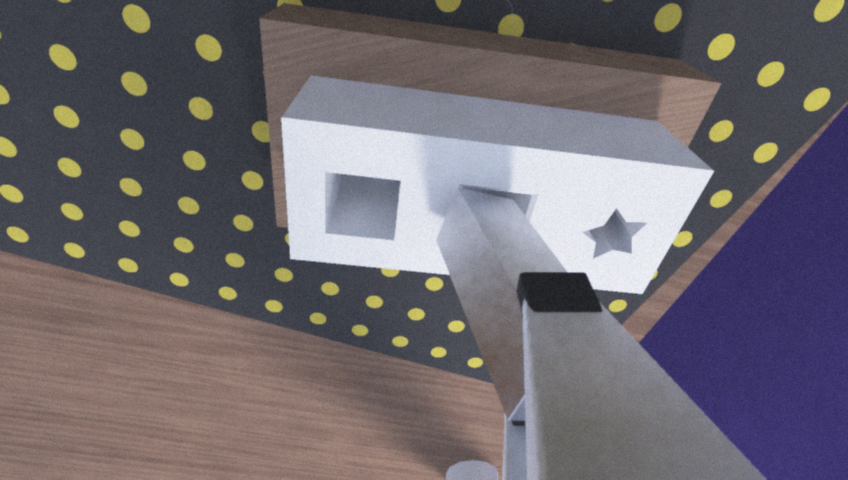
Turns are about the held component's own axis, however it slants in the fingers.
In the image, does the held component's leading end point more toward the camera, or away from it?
Away

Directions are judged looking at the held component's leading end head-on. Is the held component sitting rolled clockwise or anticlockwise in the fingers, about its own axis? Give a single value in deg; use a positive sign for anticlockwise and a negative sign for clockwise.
20

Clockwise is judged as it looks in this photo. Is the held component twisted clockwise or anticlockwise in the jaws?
Clockwise

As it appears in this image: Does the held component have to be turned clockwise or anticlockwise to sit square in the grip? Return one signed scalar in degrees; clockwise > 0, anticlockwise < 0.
-20

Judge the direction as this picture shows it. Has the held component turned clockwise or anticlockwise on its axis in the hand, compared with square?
Clockwise
